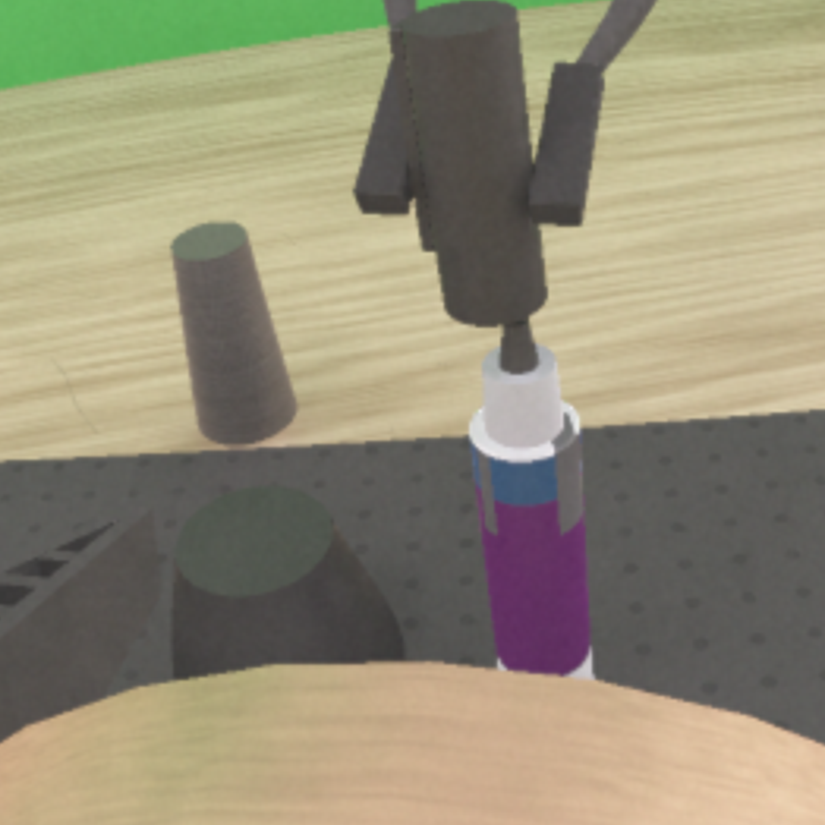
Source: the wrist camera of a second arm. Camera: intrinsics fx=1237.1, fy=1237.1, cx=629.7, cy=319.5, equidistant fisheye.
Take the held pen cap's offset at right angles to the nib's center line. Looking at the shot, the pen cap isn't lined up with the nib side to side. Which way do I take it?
Right

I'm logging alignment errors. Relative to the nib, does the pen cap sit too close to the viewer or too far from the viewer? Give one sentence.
It sits too far from the viewer.

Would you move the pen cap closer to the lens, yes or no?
Yes

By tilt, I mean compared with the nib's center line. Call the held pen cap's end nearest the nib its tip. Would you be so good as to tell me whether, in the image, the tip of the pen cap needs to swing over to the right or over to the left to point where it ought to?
It needs to swing 3° over to the left.

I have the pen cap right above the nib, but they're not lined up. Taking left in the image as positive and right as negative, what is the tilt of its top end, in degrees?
3°

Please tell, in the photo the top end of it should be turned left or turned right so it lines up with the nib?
right
